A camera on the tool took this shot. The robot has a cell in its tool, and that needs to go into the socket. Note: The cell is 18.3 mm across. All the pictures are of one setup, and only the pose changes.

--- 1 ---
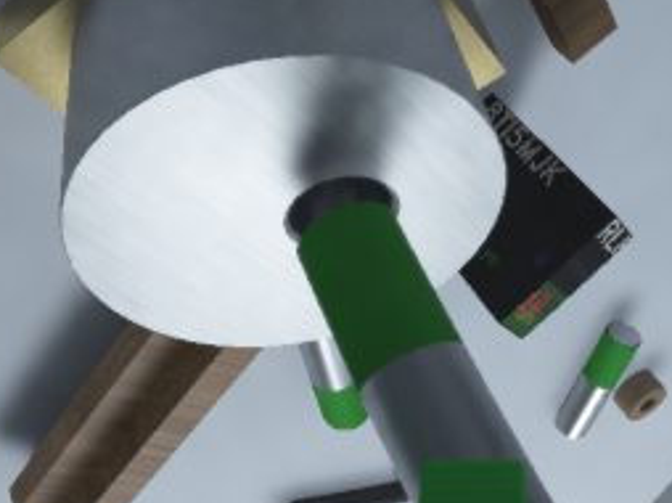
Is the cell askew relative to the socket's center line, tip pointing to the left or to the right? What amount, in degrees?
Left, 10°
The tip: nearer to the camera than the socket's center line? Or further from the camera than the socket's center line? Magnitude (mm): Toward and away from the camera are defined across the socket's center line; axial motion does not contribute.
Nearer, 5.8 mm
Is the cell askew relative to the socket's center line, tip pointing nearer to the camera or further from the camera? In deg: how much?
Nearer, 5°
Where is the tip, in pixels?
[345, 234]
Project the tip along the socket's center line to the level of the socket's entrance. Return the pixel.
[336, 196]

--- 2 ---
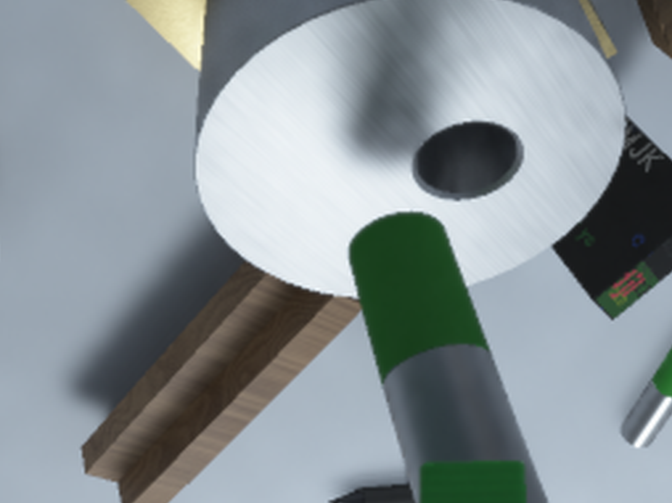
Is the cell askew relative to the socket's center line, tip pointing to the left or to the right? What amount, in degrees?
Left, 6°
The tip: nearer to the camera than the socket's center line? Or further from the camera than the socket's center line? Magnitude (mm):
Further, 1.1 mm
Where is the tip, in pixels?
[396, 243]
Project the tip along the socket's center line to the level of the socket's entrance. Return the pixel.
[386, 183]

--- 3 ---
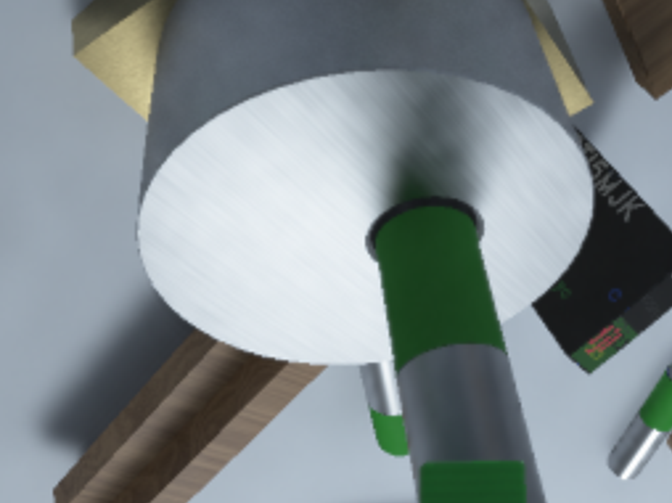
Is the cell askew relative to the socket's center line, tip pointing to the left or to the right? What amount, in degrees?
0°
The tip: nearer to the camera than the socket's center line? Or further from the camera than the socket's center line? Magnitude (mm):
0.0 mm
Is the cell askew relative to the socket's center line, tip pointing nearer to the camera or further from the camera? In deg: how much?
0°
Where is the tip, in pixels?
[425, 238]
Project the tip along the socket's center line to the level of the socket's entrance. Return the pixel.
[425, 236]

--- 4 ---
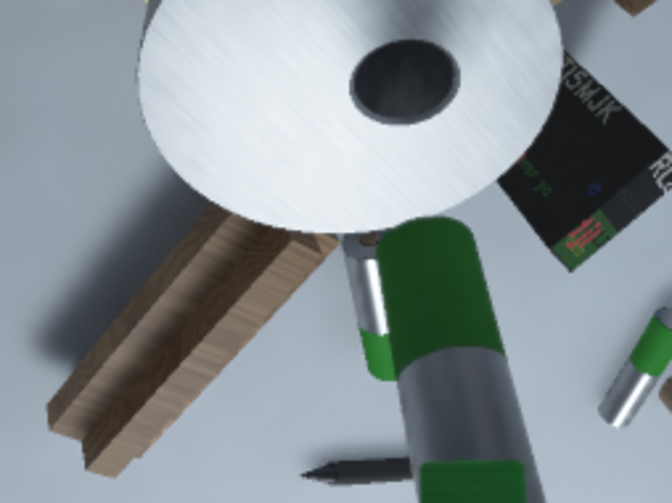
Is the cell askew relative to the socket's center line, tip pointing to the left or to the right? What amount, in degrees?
0°
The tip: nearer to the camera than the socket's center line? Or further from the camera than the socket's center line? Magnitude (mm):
Further, 15.4 mm
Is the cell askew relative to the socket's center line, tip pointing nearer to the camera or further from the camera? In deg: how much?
Further, 2°
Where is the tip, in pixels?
[425, 248]
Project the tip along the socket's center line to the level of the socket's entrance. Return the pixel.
[404, 142]

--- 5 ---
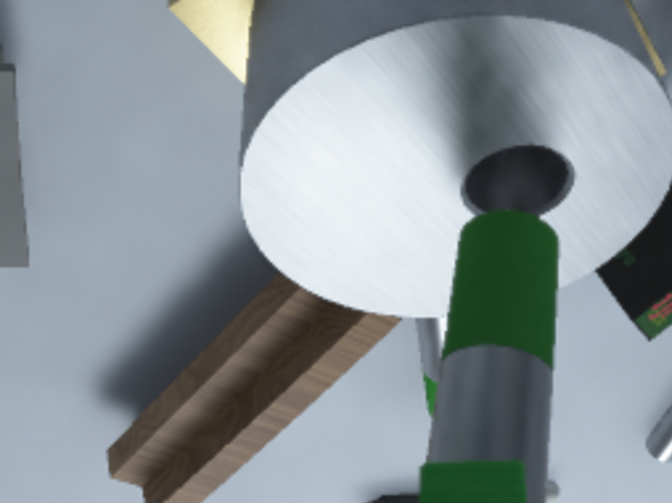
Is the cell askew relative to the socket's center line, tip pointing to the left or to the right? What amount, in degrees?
Right, 14°
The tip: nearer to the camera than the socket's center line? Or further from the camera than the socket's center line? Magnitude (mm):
Further, 2.5 mm
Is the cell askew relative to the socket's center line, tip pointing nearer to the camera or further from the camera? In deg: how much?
Further, 4°
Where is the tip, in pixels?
[509, 241]
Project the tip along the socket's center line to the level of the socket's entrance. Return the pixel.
[499, 199]

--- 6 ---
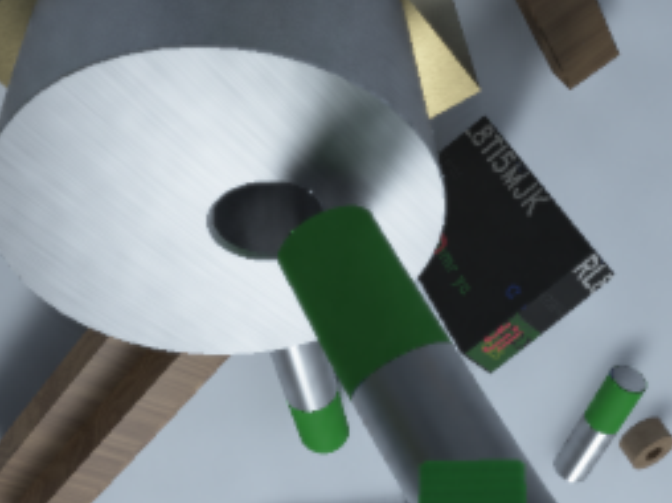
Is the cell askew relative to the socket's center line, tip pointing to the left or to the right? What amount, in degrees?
Left, 20°
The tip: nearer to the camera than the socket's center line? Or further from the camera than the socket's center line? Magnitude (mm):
Nearer, 1.6 mm
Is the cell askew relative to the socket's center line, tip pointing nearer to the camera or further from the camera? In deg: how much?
Nearer, 6°
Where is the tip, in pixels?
[325, 239]
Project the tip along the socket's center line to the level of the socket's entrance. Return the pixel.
[323, 214]

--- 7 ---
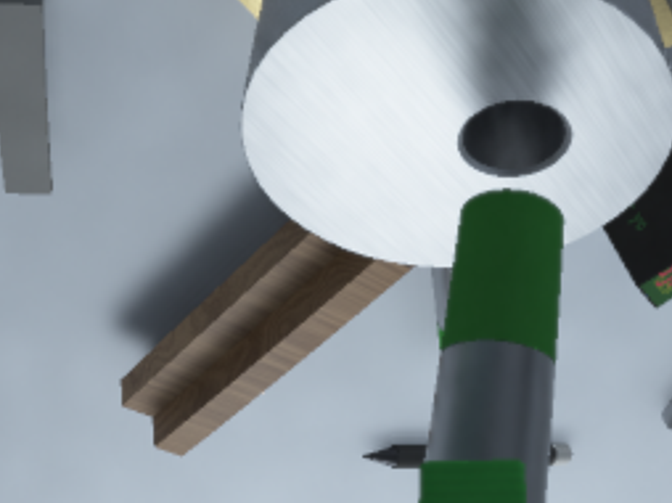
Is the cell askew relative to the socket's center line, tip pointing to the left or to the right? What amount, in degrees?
Right, 10°
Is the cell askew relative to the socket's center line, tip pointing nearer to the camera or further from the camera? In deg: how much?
Nearer, 2°
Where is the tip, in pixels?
[512, 217]
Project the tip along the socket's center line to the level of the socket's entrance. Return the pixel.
[504, 141]

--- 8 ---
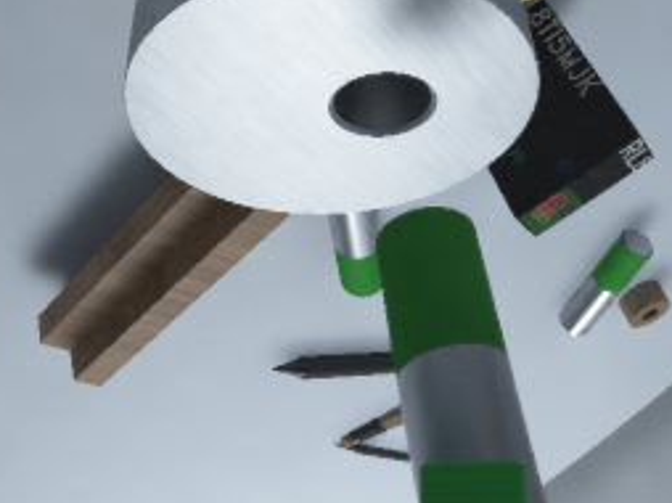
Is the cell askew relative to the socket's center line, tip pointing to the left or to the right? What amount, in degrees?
Left, 3°
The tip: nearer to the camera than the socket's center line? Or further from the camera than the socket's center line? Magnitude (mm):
Further, 0.2 mm
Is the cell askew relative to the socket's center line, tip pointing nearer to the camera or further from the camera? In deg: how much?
Further, 11°
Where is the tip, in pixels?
[425, 238]
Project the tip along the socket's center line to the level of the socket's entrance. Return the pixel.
[408, 104]
